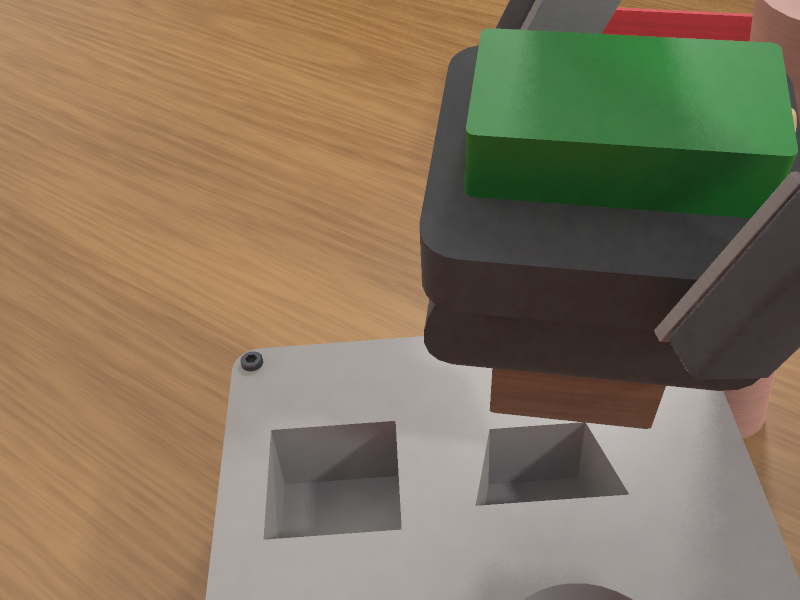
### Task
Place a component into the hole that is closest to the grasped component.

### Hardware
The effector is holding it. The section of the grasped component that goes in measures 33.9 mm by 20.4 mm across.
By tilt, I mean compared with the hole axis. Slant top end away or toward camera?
away

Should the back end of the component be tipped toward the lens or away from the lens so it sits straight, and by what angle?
Away from the lens, 9°

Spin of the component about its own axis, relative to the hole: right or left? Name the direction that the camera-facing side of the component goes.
left

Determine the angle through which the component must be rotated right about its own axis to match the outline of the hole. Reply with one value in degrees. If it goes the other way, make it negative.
12
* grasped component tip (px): (570, 382)
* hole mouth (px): (544, 461)
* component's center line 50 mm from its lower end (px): (600, 231)
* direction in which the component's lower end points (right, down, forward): [0.05, 0.60, 0.80]
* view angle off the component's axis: 33°

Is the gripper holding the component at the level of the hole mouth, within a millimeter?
no
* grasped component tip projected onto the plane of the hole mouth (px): (561, 465)
